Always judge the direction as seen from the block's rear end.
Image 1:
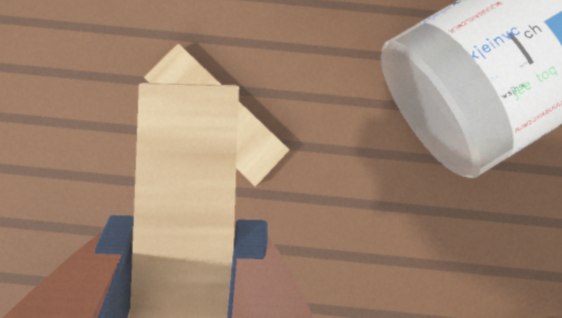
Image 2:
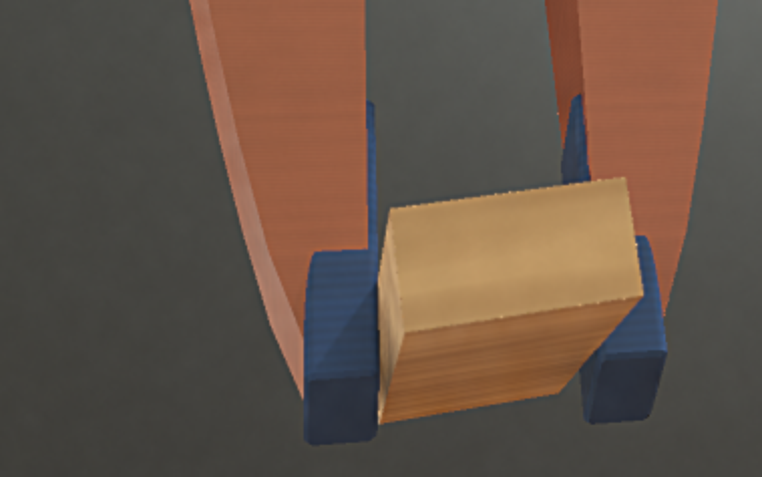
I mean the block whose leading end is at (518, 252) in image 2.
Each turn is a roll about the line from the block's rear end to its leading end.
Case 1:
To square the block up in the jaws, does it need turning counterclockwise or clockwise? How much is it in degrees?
counterclockwise, 6 degrees
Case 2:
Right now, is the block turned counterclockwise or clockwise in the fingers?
clockwise
